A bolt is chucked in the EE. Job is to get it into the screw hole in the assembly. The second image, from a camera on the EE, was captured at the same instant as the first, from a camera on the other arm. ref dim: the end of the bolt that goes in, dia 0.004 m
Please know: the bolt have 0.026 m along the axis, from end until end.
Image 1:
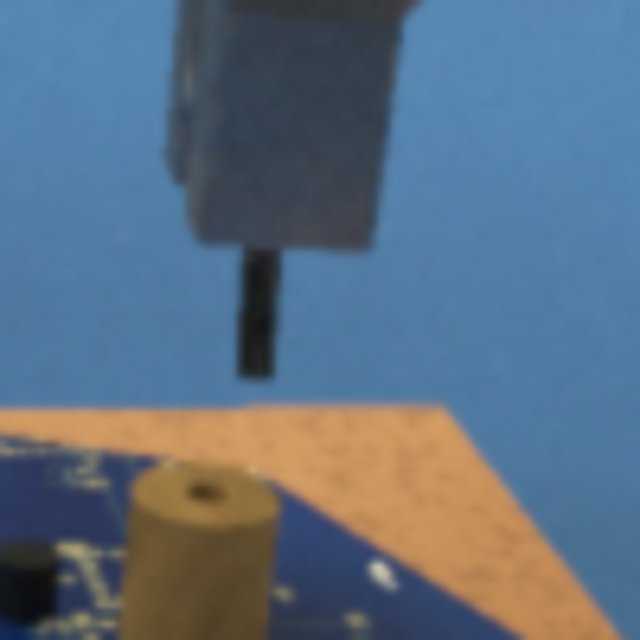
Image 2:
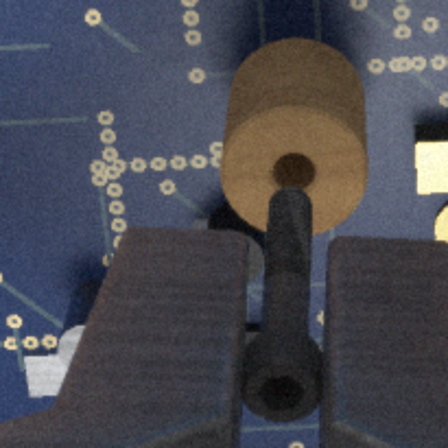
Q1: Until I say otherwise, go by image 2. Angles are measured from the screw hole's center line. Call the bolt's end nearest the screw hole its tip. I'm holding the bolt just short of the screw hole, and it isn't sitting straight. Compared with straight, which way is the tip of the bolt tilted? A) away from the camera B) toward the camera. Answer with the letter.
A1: B
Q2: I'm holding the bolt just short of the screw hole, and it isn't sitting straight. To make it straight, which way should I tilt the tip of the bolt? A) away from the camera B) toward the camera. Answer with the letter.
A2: A
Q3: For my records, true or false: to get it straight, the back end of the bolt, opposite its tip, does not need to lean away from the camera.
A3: True
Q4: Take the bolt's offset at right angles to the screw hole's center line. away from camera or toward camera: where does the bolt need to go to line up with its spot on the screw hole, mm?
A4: away from camera, 3.6 mm
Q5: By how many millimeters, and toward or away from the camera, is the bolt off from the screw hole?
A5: 3.6 mm toward the camera.
